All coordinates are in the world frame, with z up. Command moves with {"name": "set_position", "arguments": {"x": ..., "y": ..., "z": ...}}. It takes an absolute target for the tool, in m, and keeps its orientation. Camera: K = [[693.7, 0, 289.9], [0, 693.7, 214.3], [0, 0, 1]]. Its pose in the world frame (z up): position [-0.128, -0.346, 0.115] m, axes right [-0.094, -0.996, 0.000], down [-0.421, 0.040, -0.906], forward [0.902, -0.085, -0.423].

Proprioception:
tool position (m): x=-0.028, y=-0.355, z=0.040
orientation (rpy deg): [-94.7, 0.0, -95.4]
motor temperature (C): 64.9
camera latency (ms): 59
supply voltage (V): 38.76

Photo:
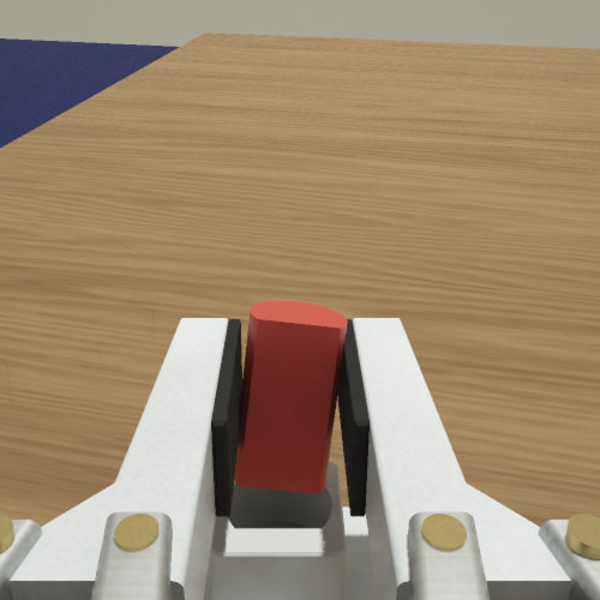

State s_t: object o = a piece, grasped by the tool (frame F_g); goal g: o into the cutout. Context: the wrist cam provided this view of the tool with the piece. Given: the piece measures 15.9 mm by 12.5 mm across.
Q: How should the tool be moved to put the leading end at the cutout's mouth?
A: {"name": "set_position", "arguments": {"x": -0.029, "y": -0.355, "z": 0.035}}

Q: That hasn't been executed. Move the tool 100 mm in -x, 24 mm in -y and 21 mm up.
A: {"name": "set_position", "arguments": {"x": -0.128, "y": -0.379, "z": 0.061}}
